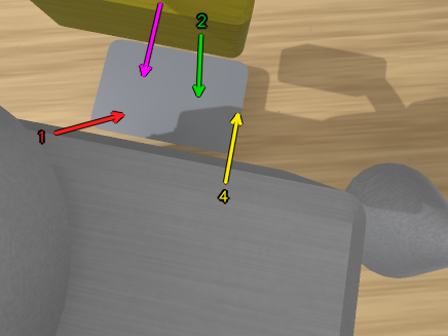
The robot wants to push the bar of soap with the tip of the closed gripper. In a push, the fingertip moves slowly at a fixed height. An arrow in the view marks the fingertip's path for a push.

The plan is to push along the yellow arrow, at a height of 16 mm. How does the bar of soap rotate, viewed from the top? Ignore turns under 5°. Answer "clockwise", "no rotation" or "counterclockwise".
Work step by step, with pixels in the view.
The push goes from (225, 182) to (237, 115).
In the view, it goes mostly up.
The center of mass is at (173, 98).
The push's line passes right of the center of mass.
Pushing up, right of the center of mass, turns it counterclockwise.
Answer: counterclockwise
